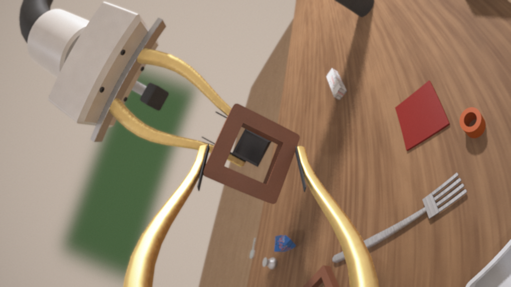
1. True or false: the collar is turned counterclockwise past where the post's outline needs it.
True
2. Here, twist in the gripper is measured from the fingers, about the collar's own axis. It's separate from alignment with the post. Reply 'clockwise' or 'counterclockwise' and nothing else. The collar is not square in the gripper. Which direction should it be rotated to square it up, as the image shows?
counterclockwise
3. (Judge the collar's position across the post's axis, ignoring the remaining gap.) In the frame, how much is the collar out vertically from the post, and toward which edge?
6.1 mm, toward the bottom edge
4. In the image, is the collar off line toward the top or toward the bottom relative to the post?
Toward the bottom
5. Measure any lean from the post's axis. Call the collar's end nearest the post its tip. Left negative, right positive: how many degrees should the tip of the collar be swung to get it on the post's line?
17°
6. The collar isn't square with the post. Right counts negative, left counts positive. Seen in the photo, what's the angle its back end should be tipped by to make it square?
17°
